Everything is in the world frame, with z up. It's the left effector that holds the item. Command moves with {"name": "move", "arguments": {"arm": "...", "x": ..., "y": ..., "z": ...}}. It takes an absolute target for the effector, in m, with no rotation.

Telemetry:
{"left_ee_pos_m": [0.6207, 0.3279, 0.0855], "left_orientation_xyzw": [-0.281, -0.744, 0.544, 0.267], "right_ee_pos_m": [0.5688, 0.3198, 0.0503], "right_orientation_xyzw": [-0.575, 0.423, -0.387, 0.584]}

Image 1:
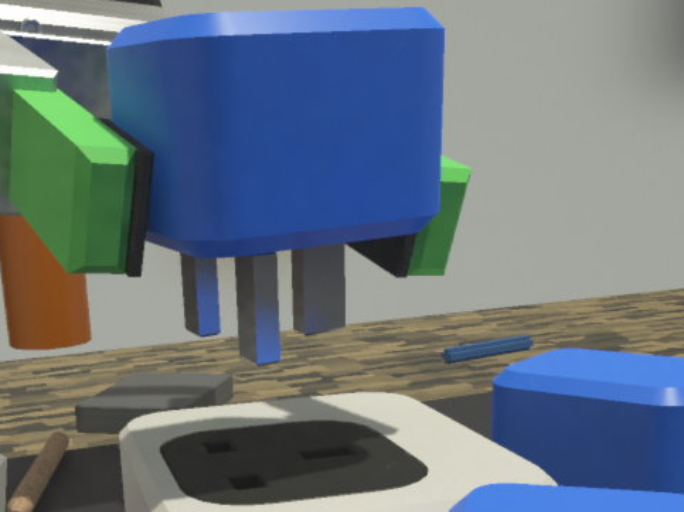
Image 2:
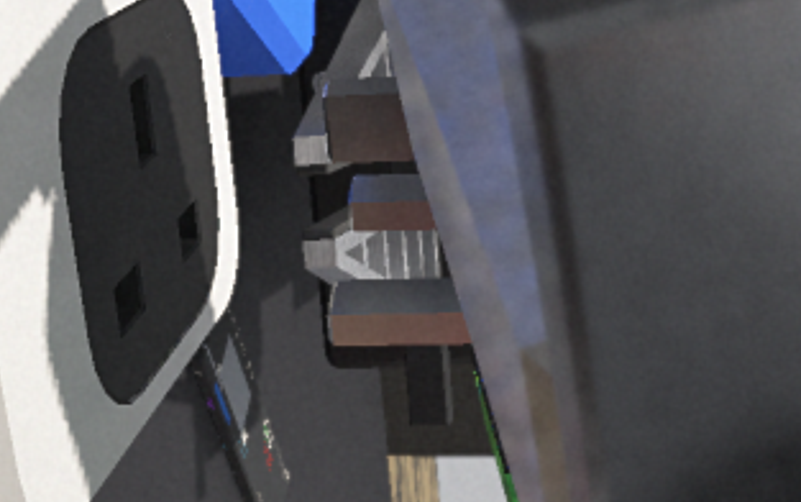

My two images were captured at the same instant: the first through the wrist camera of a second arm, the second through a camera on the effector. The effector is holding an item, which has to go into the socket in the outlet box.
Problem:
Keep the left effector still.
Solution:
{"name": "move", "arguments": {"arm": "left", "x": 0.6207, "y": 0.3279, "z": 0.0855}}

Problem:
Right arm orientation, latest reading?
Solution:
[-0.575, 0.423, -0.387, 0.584]
